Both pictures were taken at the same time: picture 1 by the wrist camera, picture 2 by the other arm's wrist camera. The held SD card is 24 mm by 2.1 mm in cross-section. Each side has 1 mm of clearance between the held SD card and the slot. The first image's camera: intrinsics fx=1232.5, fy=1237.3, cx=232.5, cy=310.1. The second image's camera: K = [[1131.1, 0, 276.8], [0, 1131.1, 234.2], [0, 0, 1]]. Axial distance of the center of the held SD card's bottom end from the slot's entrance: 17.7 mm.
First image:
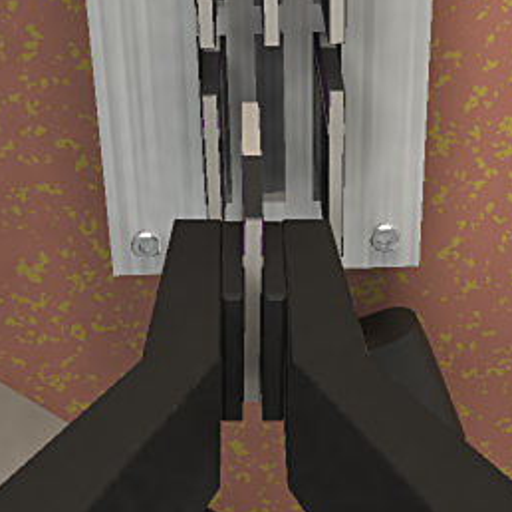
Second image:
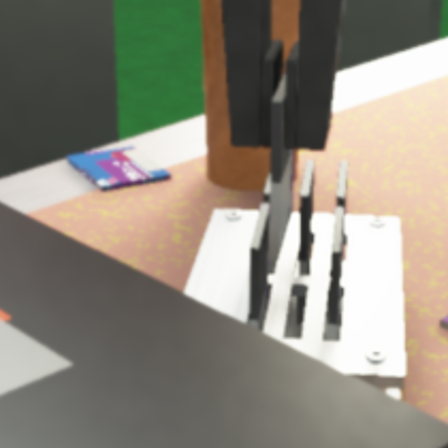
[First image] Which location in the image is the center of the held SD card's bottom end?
(249,187)
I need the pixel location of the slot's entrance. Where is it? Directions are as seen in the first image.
(270,121)
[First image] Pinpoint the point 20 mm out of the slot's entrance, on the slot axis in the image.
(274,181)
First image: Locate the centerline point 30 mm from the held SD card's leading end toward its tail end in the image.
(252,305)
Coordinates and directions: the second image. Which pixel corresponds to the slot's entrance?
(296,310)
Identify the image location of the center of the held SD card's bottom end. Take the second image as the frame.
(281,236)
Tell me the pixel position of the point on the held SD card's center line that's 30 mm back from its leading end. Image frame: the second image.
(284,94)
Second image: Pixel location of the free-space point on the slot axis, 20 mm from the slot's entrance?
(298,223)
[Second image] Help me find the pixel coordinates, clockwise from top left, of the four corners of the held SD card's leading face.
(283,214), (293,214), (279,260), (268,259)
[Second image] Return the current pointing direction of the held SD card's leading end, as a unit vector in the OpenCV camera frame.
[-0.02, 0.92, 0.39]
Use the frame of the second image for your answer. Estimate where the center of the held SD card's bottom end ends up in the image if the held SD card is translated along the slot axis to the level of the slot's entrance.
(279,313)
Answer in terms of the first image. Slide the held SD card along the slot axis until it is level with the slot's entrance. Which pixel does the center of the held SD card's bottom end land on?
(247,133)
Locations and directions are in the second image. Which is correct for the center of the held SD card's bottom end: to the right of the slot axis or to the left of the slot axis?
left
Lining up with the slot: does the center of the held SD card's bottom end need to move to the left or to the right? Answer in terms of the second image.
right
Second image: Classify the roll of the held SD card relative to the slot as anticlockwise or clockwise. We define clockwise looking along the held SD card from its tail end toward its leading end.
clockwise
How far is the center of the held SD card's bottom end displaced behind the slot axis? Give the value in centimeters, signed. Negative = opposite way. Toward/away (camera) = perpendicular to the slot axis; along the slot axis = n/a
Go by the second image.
-0.16
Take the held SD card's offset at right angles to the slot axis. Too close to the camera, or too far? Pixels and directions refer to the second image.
Too close.
